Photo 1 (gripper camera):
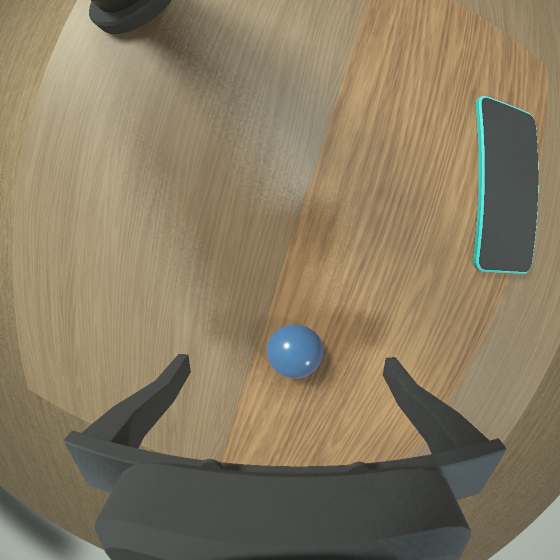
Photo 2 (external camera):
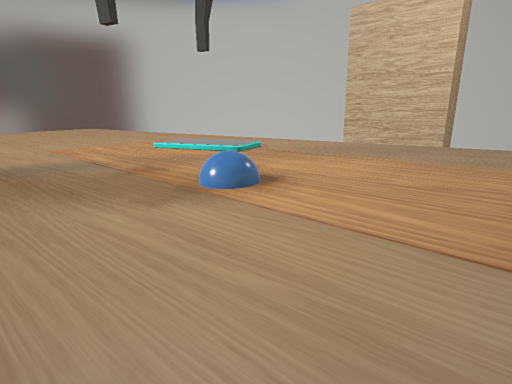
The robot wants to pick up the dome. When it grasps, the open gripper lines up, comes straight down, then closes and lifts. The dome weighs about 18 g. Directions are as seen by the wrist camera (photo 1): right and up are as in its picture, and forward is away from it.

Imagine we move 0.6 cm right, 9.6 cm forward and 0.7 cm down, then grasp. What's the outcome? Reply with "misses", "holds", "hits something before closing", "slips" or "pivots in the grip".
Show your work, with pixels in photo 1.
Open fingertips: (233, 339) and (349, 340)
Their height above the table: 1.4 cm
Way in: clear.
The fingers overlap it by 0.7 cm from their tips.
They meet a corner or a slope.
That's too steep for friction to hold.
Answer: slips

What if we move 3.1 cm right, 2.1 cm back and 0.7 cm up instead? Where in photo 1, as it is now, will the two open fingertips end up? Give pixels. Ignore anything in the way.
(249, 364) and (463, 357)

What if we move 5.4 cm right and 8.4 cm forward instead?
(293, 333) and (410, 332)

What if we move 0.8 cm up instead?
(188, 348) and (385, 351)
